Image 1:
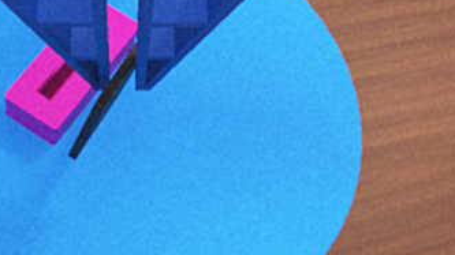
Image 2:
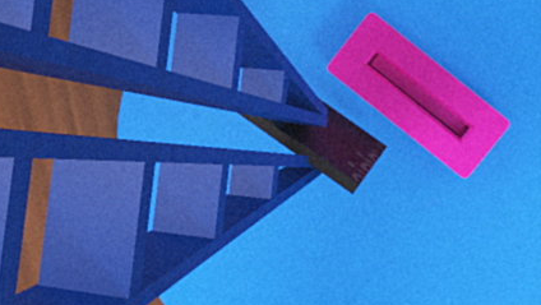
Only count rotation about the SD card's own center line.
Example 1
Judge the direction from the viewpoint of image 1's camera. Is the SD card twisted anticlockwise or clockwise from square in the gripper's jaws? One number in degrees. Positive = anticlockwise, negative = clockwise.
-30
